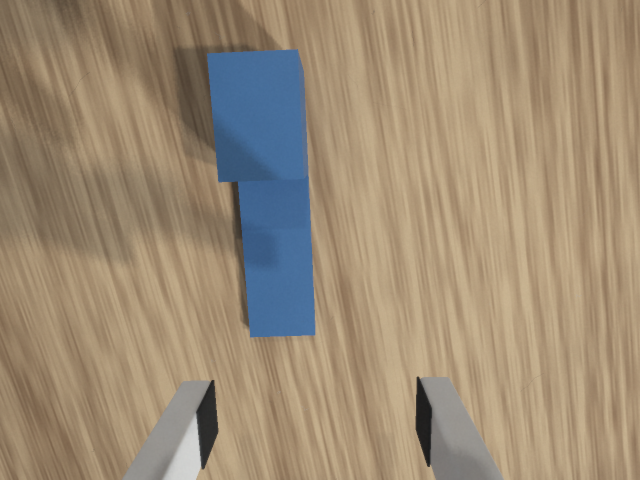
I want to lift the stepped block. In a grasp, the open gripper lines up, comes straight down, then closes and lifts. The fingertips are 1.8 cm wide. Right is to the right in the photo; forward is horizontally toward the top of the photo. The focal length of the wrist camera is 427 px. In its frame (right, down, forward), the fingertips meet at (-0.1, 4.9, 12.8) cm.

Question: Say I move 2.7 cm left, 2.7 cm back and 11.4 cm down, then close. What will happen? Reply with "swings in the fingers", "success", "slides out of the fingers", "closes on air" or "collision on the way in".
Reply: success

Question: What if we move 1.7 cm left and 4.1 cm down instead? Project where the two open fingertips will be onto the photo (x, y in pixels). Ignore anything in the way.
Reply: (199, 344) and (351, 342)

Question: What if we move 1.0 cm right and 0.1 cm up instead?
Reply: (250, 406) and (451, 403)
